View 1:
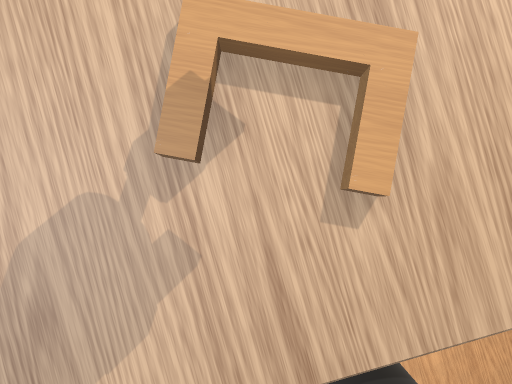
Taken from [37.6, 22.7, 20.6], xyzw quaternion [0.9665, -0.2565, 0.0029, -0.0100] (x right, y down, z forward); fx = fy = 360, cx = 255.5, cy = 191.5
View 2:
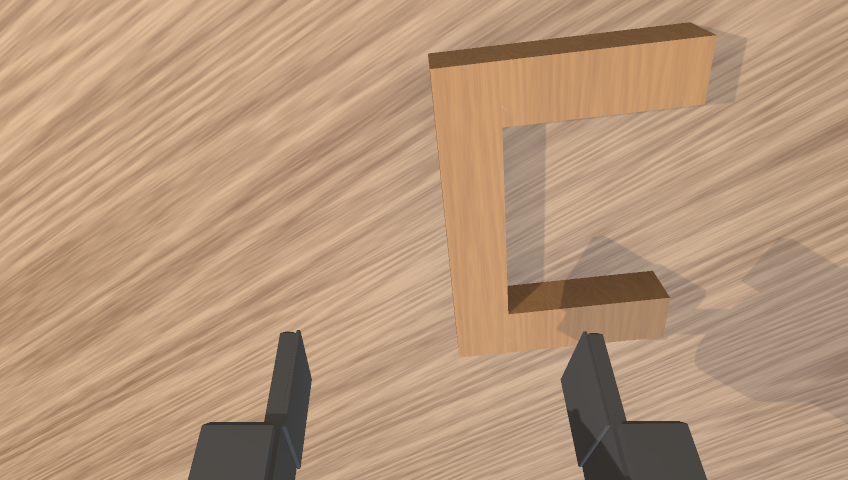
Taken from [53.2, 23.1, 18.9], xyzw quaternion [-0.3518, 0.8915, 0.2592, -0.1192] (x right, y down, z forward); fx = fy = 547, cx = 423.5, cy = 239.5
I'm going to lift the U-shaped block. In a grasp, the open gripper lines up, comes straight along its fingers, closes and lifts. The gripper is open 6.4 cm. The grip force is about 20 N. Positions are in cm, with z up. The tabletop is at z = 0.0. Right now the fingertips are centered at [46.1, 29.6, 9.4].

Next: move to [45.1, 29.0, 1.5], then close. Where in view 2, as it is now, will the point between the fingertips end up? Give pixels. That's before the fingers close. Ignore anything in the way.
[458, 205]

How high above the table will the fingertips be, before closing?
1.5 cm

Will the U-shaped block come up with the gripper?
Yes
